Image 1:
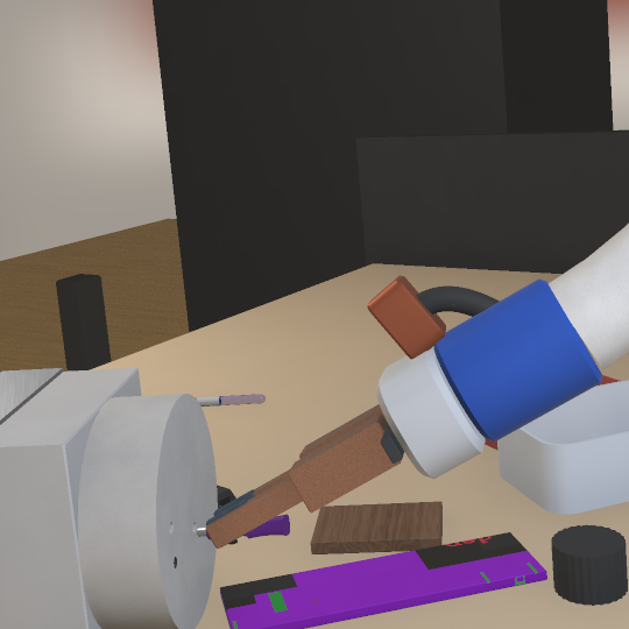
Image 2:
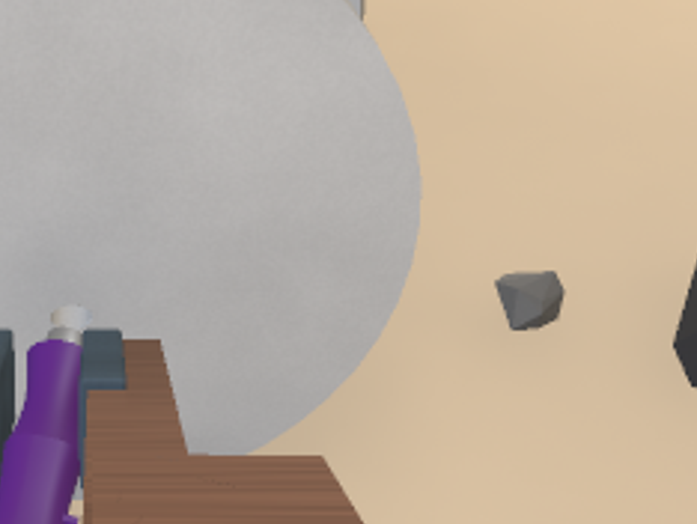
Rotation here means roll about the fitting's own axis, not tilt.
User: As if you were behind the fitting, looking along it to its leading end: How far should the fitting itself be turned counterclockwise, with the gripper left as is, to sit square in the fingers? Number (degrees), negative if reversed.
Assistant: +11
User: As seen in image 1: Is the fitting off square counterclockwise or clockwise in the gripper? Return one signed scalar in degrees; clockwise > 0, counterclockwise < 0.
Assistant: +11
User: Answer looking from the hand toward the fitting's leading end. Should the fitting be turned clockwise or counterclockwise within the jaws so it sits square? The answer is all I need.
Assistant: counterclockwise
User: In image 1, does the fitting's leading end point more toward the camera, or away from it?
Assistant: away
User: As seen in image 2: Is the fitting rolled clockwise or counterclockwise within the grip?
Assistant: clockwise
